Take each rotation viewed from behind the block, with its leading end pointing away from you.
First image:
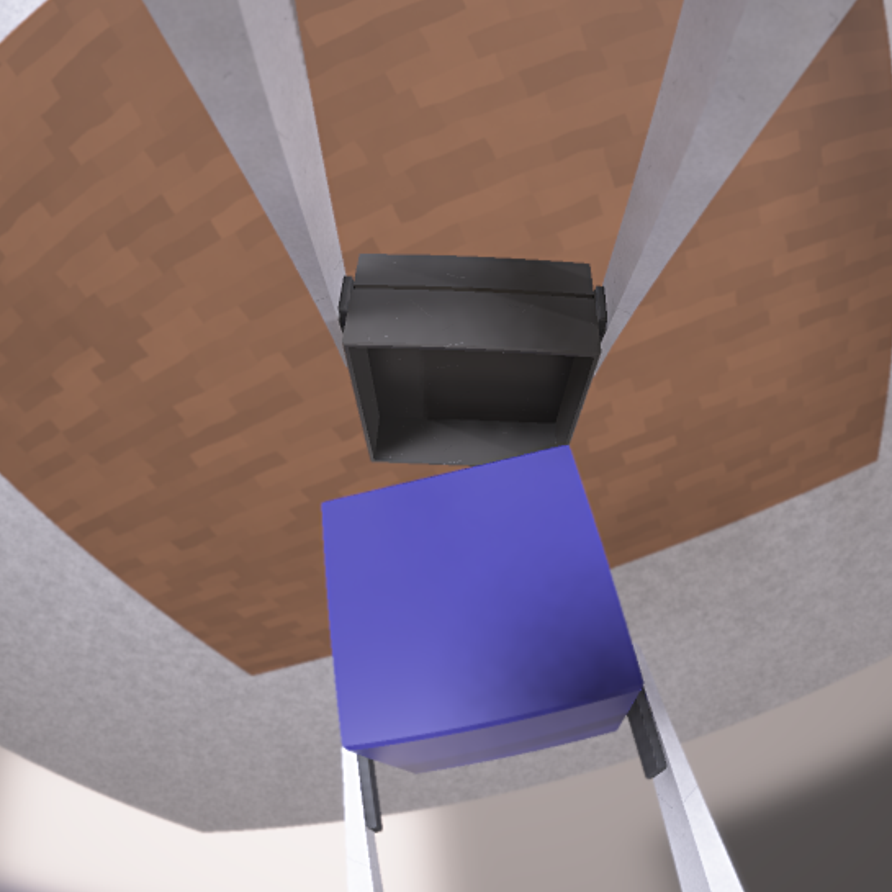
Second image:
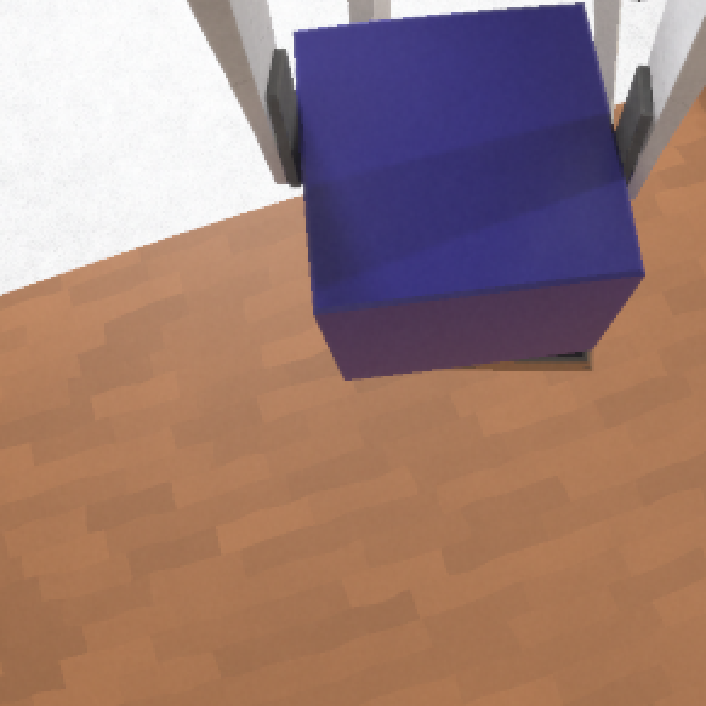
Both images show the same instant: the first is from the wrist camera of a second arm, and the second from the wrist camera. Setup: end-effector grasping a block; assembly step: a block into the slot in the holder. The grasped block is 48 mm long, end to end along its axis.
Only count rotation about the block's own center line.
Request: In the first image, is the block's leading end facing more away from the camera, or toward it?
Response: away
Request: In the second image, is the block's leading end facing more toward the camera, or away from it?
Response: away
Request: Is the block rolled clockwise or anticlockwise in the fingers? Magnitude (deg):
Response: anticlockwise, 10 degrees
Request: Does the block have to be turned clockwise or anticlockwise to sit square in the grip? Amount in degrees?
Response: clockwise, 10 degrees
